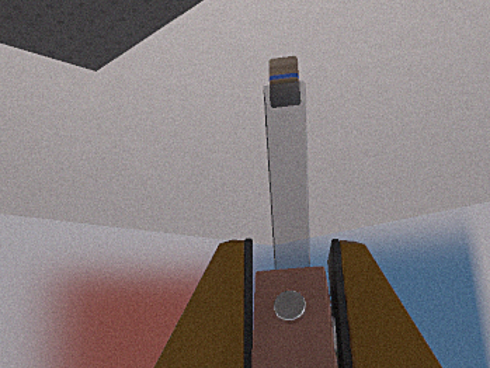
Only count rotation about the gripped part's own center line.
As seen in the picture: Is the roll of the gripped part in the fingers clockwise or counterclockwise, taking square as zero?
Counterclockwise
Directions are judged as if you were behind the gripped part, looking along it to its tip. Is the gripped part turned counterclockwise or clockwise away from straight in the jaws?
Counterclockwise
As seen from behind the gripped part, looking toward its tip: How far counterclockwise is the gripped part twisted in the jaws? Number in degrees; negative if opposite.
10.4
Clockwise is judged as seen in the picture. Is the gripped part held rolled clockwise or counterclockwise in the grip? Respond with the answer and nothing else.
Counterclockwise
